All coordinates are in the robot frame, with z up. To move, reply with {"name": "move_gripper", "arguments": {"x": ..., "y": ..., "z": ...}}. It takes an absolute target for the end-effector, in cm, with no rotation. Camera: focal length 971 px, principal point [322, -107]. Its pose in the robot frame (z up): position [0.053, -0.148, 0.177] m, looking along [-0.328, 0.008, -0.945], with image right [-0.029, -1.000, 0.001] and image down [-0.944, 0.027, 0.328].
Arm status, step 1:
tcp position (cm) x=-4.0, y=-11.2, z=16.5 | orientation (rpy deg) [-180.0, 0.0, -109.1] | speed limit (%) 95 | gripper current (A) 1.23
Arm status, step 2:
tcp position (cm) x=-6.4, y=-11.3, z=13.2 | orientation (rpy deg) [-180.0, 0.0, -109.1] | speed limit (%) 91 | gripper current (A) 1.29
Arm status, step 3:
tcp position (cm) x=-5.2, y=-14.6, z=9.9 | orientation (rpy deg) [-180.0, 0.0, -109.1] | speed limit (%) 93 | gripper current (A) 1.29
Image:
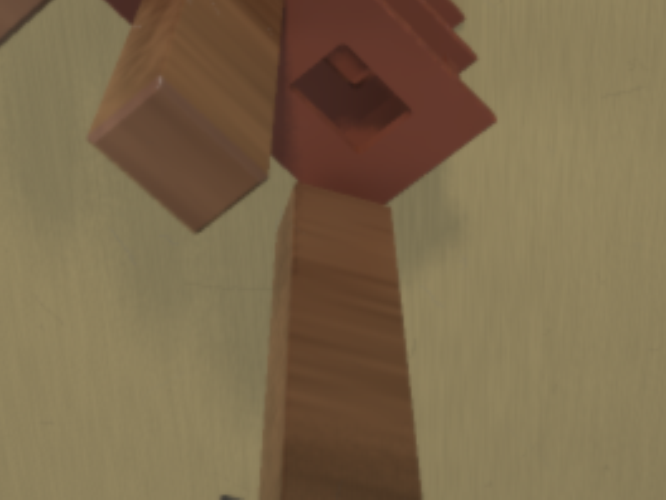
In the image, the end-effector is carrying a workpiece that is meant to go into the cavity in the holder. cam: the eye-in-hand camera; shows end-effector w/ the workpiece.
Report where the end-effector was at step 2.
x=-6.4, y=-11.3, z=13.2
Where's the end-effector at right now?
x=-5.2, y=-14.6, z=9.9
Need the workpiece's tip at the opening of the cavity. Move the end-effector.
{"name": "move_gripper", "arguments": {"x": -3.1, "y": -14.9, "z": 9.7}}
